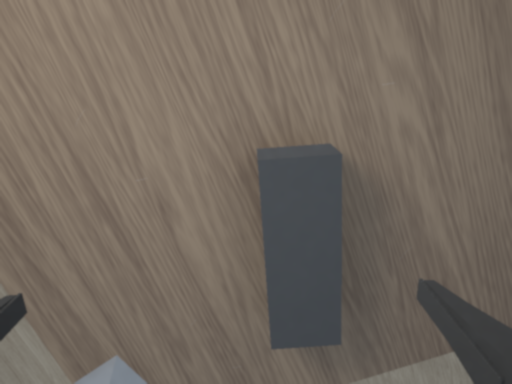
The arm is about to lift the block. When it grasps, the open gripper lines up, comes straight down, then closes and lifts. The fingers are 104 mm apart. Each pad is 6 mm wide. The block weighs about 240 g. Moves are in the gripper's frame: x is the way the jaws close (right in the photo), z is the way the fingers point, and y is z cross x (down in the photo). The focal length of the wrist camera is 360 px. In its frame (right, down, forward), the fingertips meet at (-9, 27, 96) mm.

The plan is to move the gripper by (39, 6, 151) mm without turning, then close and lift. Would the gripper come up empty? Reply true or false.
false

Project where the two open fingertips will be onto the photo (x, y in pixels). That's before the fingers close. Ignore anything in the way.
(220, 171) and (376, 165)

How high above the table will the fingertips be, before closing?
18 mm

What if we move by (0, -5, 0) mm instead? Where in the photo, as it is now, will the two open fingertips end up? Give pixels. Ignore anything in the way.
(21, 287) and (418, 273)

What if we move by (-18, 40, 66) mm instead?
(91, 291) and (310, 284)

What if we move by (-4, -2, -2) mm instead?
(3, 303) and (406, 288)

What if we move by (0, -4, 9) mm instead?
(40, 272) and (404, 259)
